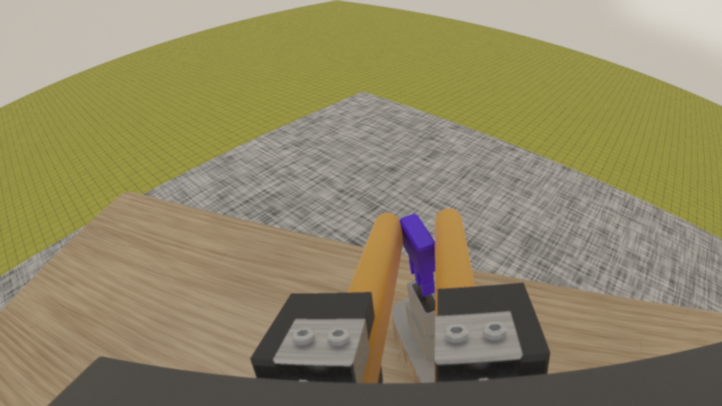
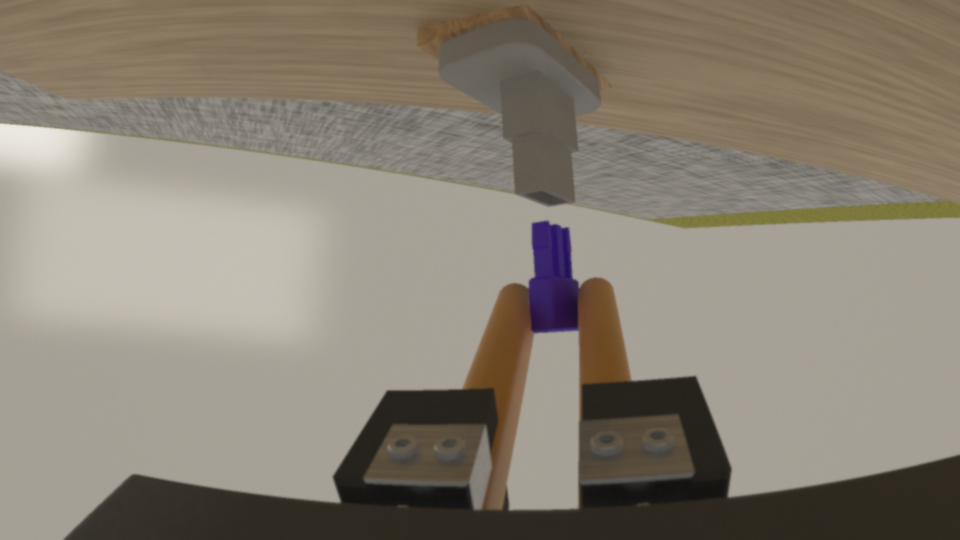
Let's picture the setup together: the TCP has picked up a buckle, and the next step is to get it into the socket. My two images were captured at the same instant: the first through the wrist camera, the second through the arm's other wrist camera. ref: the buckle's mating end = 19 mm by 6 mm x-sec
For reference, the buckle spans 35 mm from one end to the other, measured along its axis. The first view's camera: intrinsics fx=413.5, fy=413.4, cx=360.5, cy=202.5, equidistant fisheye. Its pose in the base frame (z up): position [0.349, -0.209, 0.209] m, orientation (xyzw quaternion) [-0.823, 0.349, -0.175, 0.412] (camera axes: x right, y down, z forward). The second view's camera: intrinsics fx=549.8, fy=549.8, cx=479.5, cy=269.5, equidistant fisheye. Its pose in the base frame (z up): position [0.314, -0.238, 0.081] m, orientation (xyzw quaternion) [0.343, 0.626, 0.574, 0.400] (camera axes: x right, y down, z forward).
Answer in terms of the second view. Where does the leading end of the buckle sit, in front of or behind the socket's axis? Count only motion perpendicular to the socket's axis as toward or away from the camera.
behind
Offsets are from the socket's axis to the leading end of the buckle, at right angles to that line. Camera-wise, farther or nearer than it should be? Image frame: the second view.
Farther
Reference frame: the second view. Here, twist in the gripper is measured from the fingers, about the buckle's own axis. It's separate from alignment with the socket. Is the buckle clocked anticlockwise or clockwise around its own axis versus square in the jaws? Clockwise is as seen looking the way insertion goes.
anticlockwise
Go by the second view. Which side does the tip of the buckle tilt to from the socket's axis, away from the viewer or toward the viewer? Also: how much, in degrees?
0°
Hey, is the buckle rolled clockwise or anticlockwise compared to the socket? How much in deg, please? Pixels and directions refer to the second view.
0°
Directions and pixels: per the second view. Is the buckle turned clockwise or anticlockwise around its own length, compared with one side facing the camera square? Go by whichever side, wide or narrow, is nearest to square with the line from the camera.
anticlockwise
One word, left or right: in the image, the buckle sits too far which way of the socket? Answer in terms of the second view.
right
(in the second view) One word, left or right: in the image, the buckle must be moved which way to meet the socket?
left
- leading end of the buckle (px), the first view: [422, 282]
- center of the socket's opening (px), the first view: [425, 296]
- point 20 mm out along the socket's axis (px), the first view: [422, 270]
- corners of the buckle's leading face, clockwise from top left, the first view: [410, 272], [421, 268], [435, 292], [423, 296]
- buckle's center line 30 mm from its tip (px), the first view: [417, 238]
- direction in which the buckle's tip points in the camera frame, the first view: [0.17, 0.76, 0.63]
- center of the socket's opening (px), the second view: [546, 198]
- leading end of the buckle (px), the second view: [550, 225]
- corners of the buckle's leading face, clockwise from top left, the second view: [530, 222], [547, 220], [569, 227], [554, 230]
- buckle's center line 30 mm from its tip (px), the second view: [556, 315]
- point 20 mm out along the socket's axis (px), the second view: [550, 258]
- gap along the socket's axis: 8.7 mm
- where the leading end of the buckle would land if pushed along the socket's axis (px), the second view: [549, 199]
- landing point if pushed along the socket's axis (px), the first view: [423, 292]
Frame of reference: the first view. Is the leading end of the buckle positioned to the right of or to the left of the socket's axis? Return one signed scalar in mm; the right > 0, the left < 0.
-0.6
